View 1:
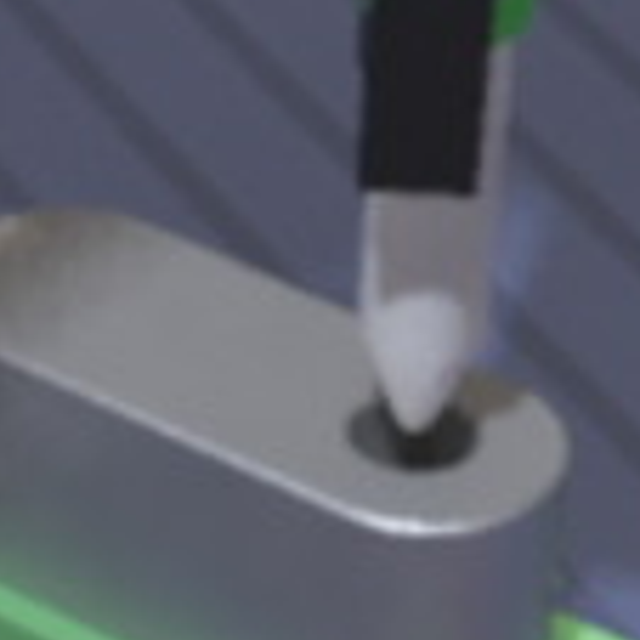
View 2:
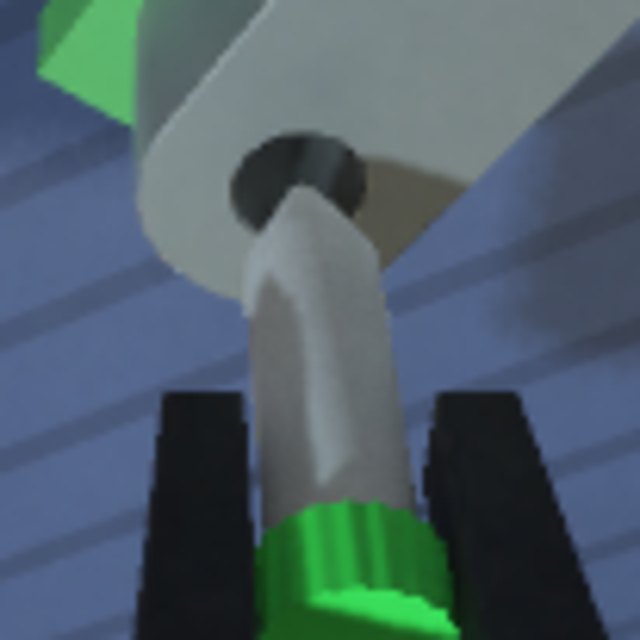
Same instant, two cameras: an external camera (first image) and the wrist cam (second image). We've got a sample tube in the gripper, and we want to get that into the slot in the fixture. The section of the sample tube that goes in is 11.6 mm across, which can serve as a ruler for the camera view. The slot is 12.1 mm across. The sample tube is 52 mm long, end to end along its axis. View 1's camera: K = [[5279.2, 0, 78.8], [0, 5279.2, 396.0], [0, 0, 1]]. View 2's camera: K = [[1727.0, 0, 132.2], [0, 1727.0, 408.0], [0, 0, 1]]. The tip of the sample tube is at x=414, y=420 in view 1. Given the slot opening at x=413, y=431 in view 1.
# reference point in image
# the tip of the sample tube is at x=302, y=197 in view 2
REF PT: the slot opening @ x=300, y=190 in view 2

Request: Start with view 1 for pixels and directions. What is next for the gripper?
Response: It's lined up and straight, so guide it straight in.
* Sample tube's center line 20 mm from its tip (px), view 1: x=429, y=238
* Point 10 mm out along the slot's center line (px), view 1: x=420, y=341
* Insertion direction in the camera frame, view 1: [-0.03, 0.82, 0.57]
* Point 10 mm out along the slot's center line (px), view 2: x=308, y=260
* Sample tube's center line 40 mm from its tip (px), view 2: x=341, y=527
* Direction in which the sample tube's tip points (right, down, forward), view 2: [0.00, -0.70, 0.72]
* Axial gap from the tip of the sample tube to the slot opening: 1.1 mm
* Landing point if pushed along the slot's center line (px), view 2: x=302, y=190
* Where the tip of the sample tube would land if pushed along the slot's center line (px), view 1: x=413, y=430
